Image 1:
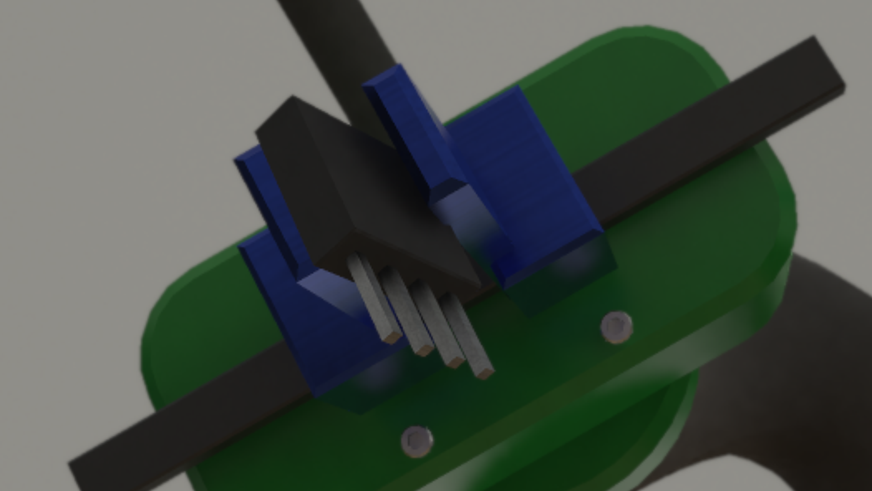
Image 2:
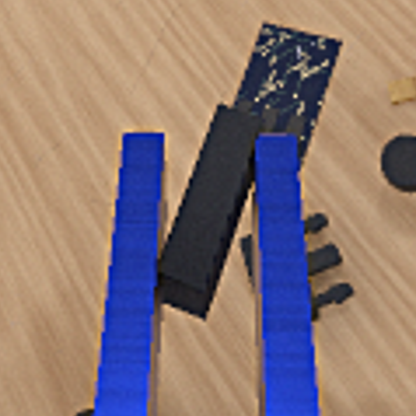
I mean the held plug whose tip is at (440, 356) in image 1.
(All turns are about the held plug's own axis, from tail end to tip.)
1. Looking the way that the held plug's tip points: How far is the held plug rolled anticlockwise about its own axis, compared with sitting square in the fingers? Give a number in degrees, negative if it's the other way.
-20
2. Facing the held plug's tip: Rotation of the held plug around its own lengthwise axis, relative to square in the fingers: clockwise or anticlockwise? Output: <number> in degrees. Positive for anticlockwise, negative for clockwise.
20
